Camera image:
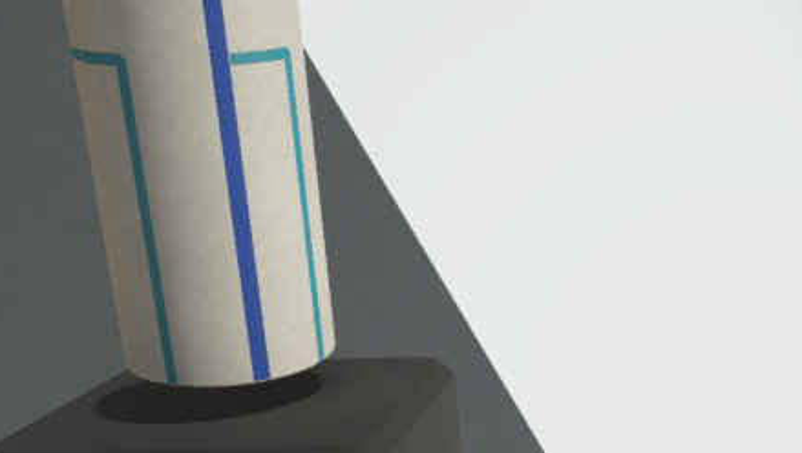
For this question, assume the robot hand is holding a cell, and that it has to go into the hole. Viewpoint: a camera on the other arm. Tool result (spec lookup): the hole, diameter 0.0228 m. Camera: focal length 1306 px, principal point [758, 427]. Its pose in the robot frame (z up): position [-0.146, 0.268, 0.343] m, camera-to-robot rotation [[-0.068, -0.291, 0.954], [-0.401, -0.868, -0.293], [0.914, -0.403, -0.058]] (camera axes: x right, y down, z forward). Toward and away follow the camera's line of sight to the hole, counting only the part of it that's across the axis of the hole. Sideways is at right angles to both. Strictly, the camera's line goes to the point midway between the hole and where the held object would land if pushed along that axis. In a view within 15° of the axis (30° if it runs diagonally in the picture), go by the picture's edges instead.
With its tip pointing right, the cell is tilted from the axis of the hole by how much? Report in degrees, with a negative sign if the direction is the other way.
0

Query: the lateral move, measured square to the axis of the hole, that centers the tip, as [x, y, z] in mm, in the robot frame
[-2.0, 0.8, -2.0]

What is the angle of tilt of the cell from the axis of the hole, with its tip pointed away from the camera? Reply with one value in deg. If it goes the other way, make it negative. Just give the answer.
+6

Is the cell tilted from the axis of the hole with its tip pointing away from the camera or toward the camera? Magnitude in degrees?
6° away

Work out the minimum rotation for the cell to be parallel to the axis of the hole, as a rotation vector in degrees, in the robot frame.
[-2, 2, -6]

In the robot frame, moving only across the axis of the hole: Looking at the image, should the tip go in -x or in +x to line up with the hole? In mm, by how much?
2.0 mm -x

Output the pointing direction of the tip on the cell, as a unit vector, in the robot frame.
[0.10, -0.90, -0.41]

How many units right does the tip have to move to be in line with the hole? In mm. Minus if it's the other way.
-2.7

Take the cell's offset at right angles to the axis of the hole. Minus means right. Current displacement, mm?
-2.7 mm

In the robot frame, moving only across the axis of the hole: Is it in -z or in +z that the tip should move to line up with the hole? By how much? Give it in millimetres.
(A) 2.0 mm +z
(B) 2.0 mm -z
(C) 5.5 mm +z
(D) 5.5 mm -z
B

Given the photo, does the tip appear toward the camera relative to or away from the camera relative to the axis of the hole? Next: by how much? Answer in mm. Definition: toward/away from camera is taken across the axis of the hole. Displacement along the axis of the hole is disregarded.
1.1 mm away
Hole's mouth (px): [211, 393]
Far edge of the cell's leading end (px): [228, 325]
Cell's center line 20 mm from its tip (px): [207, 168]
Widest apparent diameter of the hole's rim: 231 px
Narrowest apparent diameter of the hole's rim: 51 px
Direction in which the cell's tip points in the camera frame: [-0.02, 0.92, 0.39]
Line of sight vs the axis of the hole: 76°
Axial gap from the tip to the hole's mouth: 3.7 mm
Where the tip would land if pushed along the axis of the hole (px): [238, 387]
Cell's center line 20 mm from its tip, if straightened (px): [206, 165]
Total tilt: 6°
